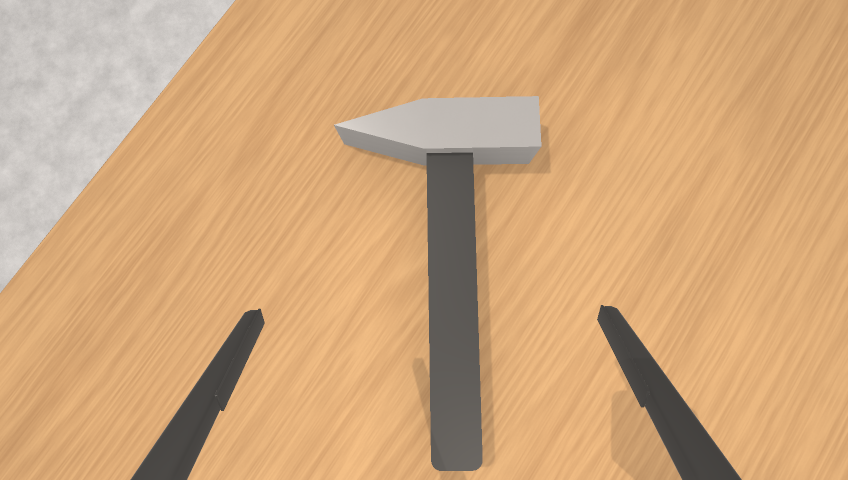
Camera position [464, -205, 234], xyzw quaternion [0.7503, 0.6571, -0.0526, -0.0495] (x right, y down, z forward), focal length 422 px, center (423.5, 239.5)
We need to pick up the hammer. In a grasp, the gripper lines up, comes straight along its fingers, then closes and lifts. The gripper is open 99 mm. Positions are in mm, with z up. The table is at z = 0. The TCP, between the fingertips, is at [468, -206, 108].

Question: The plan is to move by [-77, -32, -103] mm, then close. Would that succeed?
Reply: No.

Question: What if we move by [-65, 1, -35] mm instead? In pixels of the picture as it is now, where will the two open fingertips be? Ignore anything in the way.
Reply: [286, 148] and [534, 144]

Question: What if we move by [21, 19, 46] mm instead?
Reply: [276, 425] and [828, 421]

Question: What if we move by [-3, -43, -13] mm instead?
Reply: [146, 323] and [448, 320]

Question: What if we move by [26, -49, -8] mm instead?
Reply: [121, 422] and [446, 419]

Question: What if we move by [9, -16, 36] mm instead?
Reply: [124, 373] and [599, 369]

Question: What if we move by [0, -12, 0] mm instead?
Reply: [221, 321] and [557, 317]

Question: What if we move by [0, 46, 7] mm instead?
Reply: [415, 295] and [770, 291]
